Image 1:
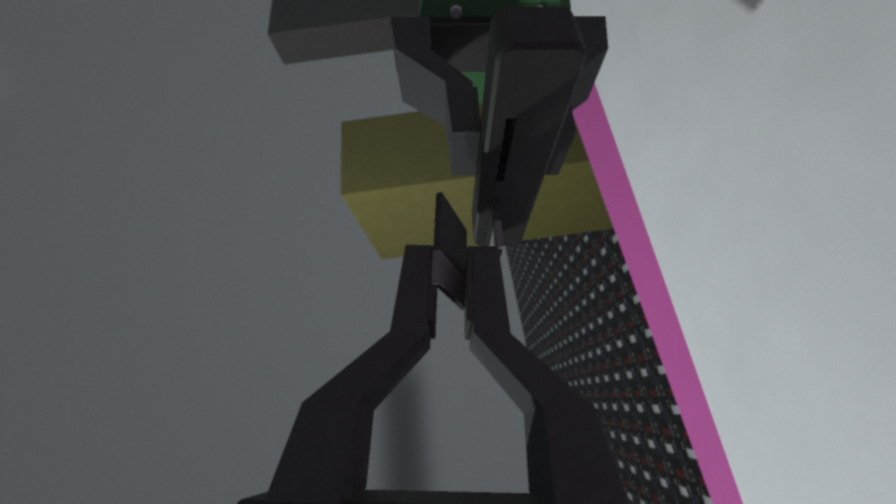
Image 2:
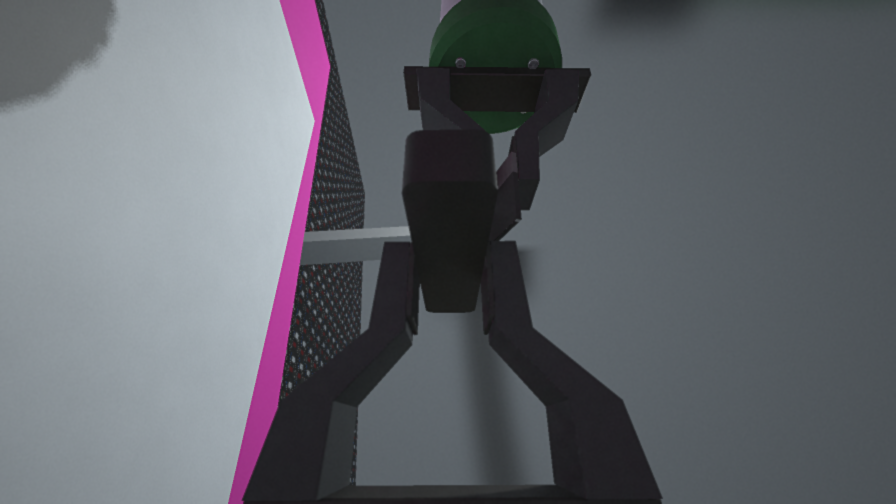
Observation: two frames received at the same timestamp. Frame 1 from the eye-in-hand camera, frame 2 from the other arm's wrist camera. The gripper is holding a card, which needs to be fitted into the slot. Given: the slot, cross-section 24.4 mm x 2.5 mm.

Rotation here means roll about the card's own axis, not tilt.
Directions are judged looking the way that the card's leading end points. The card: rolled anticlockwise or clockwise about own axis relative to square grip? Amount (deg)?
22 deg anticlockwise

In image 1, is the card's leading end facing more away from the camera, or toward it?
away

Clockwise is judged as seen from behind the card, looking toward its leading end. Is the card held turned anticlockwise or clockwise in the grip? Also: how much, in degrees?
22 deg anticlockwise
